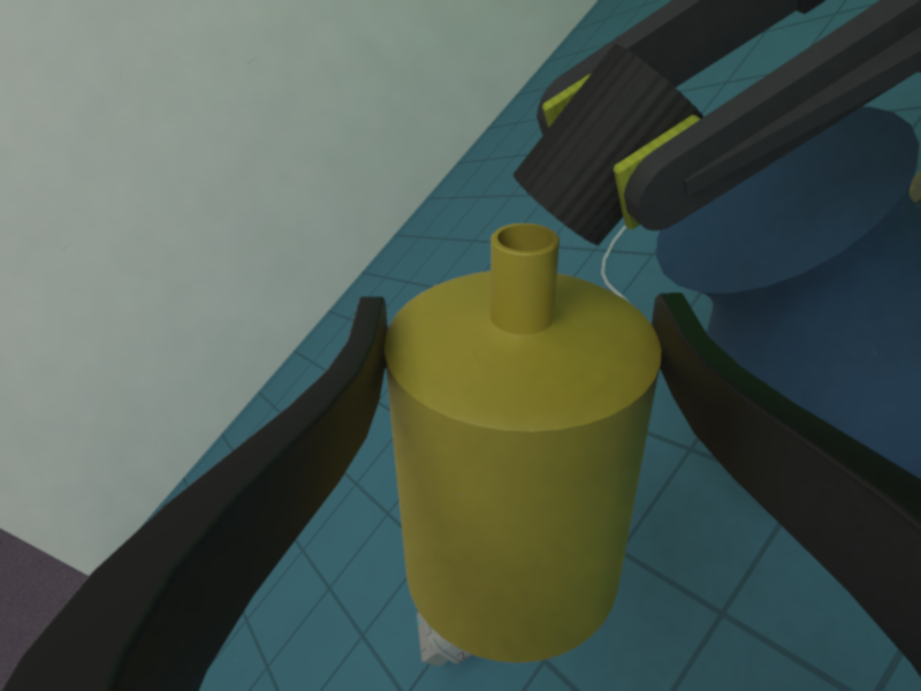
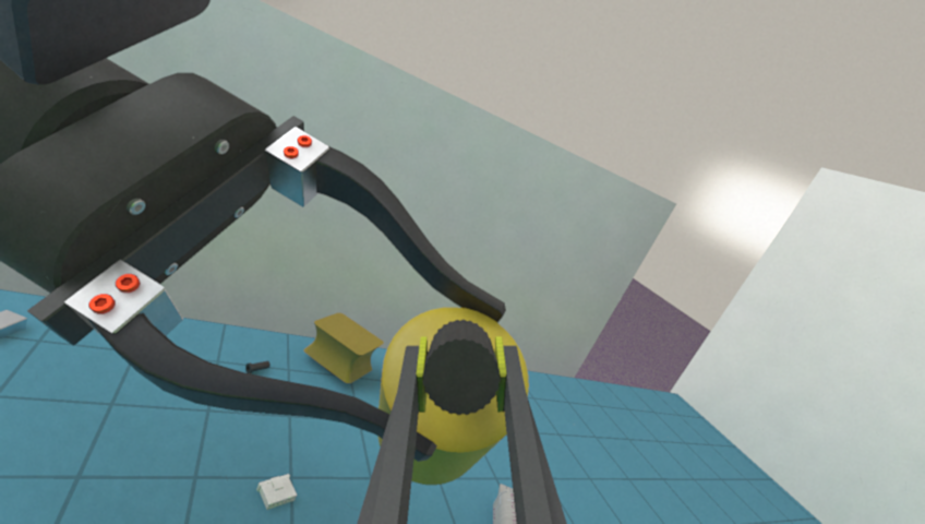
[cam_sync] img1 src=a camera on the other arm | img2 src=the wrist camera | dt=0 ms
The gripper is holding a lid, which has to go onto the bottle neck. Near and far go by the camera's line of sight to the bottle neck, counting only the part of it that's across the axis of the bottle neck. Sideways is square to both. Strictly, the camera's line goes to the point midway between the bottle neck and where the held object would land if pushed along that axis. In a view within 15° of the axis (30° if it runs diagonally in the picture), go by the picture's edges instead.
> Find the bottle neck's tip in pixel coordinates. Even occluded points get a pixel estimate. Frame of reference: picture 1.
[525, 237]
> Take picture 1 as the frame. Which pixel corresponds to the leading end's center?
[556, 209]
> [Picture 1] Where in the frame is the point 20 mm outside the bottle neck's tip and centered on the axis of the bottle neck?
[530, 121]
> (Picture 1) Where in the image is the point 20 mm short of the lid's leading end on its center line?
[639, 107]
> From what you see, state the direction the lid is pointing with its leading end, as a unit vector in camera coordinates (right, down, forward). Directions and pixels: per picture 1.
[-0.60, 0.72, 0.33]
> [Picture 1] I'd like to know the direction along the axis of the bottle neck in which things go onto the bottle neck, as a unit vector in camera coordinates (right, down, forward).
[0.01, 0.81, 0.59]
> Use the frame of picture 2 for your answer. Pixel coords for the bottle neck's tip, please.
[469, 348]
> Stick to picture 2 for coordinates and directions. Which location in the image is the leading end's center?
[461, 350]
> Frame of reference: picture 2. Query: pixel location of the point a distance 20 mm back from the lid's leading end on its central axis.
[461, 371]
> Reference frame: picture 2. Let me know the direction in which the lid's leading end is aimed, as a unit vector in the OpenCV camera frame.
[0.00, -0.04, 1.00]
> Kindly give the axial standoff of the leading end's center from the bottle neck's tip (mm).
6 mm
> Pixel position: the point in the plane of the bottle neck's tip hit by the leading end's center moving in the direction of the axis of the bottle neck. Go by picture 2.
[457, 358]
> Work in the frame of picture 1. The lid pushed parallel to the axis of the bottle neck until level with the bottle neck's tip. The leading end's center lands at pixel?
[553, 241]
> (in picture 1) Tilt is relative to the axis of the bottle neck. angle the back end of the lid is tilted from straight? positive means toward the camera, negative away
-16°
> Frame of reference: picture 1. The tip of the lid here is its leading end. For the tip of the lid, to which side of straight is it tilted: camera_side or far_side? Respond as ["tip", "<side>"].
["tip", "camera_side"]
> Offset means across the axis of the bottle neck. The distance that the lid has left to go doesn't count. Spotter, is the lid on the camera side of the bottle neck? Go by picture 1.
Yes
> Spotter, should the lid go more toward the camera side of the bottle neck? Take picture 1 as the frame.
No
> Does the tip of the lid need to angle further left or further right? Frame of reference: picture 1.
Further right
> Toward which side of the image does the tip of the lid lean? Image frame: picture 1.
Left
